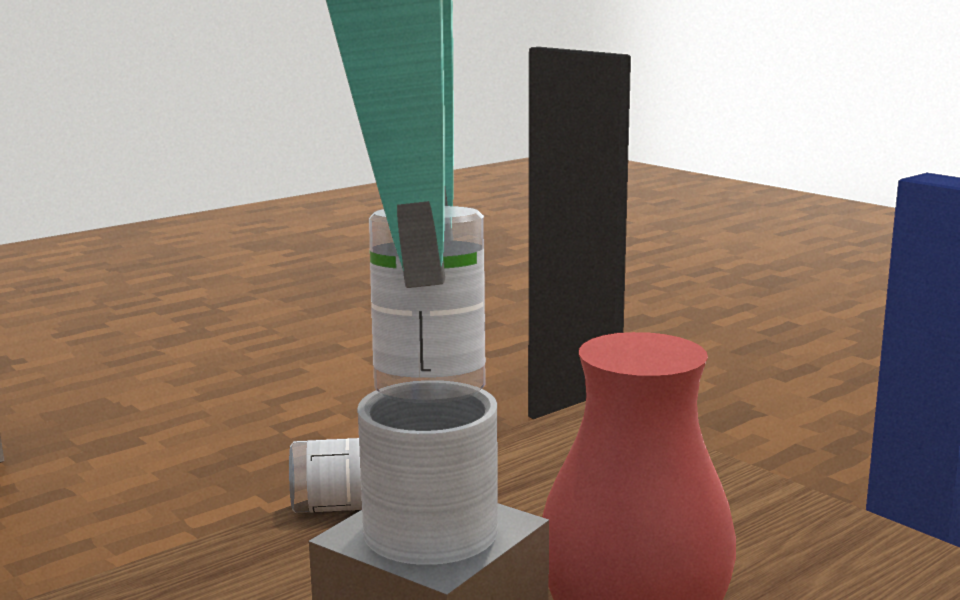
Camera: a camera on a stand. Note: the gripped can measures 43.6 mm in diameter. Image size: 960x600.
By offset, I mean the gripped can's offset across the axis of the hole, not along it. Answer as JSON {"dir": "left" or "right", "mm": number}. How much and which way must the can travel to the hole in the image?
{"dir": "left", "mm": 1}

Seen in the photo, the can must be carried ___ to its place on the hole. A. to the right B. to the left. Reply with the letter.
B

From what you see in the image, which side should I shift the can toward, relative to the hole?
The left

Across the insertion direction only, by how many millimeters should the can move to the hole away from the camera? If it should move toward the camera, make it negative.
-5 mm

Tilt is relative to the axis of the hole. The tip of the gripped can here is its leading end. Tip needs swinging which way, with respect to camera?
Away from the camera.

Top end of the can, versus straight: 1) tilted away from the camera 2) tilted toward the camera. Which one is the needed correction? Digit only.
2

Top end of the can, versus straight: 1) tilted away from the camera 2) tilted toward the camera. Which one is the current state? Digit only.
1
